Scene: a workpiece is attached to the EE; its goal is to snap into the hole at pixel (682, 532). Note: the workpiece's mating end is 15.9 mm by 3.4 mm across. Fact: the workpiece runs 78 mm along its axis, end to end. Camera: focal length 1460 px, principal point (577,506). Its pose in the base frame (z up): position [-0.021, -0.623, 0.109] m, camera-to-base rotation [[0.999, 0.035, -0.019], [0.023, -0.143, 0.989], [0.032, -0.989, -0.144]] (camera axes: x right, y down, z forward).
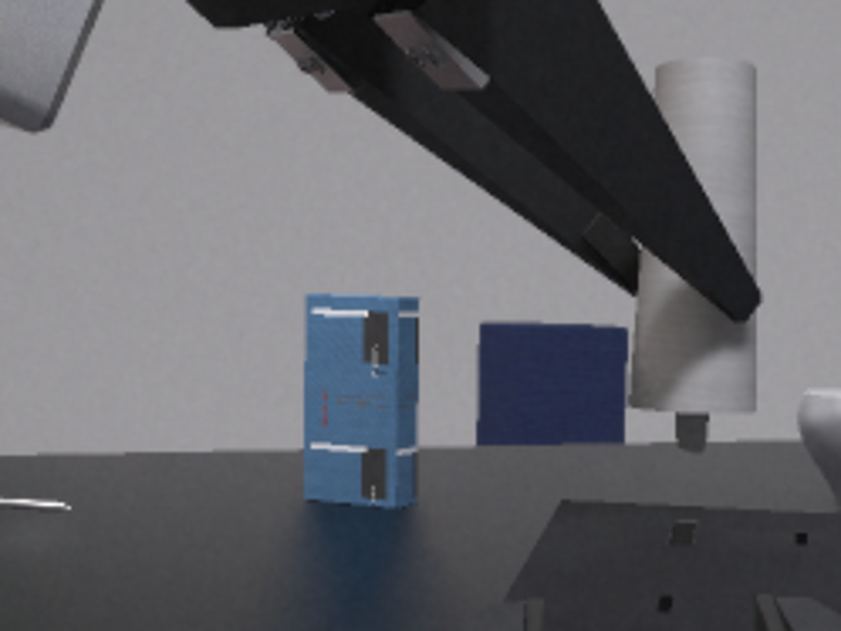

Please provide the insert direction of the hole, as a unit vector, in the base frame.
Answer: [0.01, 0.12, -0.99]
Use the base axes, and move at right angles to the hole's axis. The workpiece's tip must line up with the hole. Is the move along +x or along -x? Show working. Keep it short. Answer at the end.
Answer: Move right ≈ -1.0 mm, along [1.00, -0.06, 0.01]
Move farther from the camera ≈ -20.1 mm, along [0.05, 0.99, 0.12]
x: -1.0 × 1.0 + -20.1 × 0.05 = -2.0 mm
So: -x
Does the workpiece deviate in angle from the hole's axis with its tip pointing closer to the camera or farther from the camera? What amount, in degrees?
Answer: closer, 8 degrees
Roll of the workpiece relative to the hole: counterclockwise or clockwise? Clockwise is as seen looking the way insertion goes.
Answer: counterclockwise
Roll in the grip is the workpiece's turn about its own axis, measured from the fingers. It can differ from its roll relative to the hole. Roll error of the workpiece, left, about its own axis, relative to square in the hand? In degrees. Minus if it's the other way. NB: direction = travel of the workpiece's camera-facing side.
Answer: +18
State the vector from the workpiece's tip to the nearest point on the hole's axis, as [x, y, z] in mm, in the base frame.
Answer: [-2.1, -19.9, -2.4]
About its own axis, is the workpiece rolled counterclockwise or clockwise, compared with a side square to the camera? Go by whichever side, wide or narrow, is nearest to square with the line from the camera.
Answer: counterclockwise
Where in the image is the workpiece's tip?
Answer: (690,450)
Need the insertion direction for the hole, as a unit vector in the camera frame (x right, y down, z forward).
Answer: [-0.02, 0.97, 0.26]
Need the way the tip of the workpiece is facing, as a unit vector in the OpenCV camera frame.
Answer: [-0.03, 0.99, 0.13]
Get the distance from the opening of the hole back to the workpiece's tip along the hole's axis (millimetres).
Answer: 12.4 mm
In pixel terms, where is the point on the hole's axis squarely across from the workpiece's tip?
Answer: (684,472)
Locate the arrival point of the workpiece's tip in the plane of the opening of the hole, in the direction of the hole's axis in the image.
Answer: (688,507)
